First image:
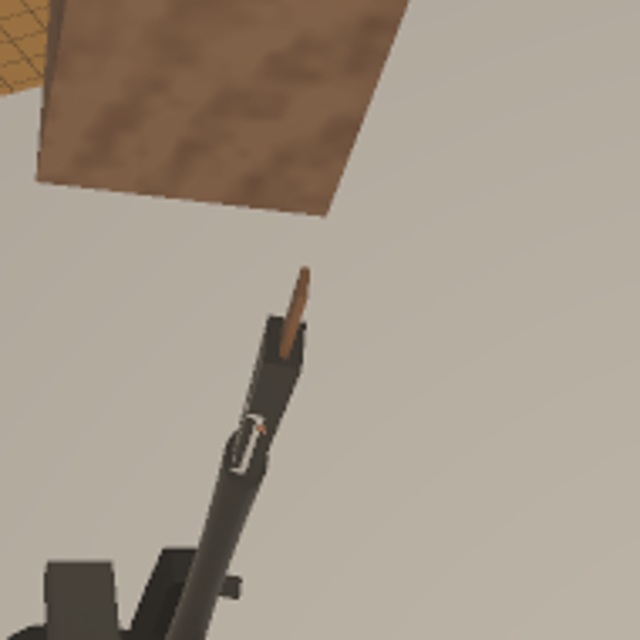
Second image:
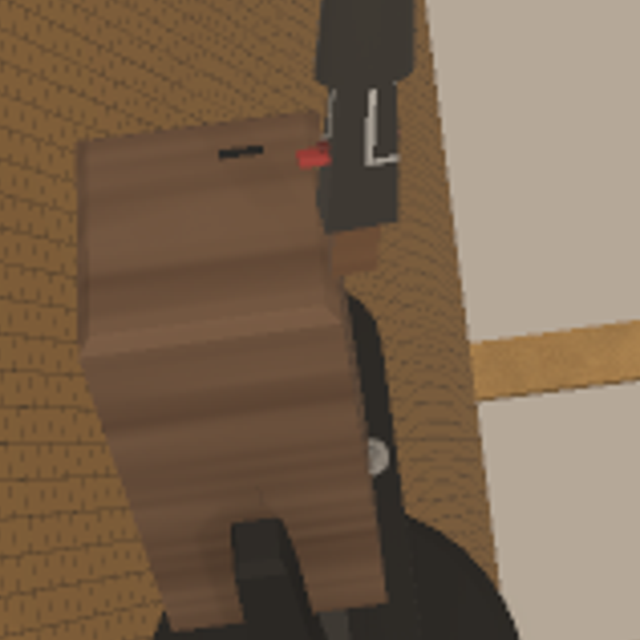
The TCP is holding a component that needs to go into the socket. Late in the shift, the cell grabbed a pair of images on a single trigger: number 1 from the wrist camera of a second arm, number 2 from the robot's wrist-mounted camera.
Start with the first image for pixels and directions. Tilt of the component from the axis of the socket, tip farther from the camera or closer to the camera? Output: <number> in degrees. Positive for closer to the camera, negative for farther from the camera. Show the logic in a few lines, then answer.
Tip at [304, 282]
50 mm back along its center line: [199, 598]
If it were straight, that would be at [200, 550]
The difference has a component of 48.0 px closer to the camera
At about 8.08 px/mm, that's 48.0 / 8.08 = 5.9 mm
Its back end leans asin(5.9 / 50) = 7° that way, so its tip points farther from the camera
So: -7
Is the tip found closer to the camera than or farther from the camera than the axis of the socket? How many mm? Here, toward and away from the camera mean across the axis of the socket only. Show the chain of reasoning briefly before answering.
The first image: tip at [304, 282], socket at [97, 133]
The second image: tip at [353, 270], socket at [240, 152]
Let g be the gap along the axis, d the offset away from the first image's camera, and s the offset to the right in the first image
s ≈ 21.2 mm
In the first image it looks 9.1 mm out along the axis: 0.68 g - 0.73 d + 0.08 s = 9.1
In the second image it looks 7.4 mm across the axis (right is positive): -0.99 d + 0.13 s = 7.4
Solving: g = 5.9 mm, d = -4.7 mm
So: closer, 4.7 mm
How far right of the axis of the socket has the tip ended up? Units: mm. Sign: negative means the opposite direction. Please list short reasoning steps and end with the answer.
Tip at [304, 282], socket at [97, 133]
Gap along the axis ≈ 6.0 mm
Pushed straight in, it lands at [320, 240]
Its miss has a component of 244.3 px right
Scale that way ≈ 11.52 px/mm
Offset = 244.3 / 11.52 = 21.2 mm
So: 21.2
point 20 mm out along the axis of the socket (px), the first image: [69, 271]
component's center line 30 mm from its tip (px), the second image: [367, 25]
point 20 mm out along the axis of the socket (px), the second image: [210, 4]
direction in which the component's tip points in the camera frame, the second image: [-0.04, 0.65, 0.76]
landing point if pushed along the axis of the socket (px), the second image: [359, 310]
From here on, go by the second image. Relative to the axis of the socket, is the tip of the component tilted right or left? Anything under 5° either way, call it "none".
left
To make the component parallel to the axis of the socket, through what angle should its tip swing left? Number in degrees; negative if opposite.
-7
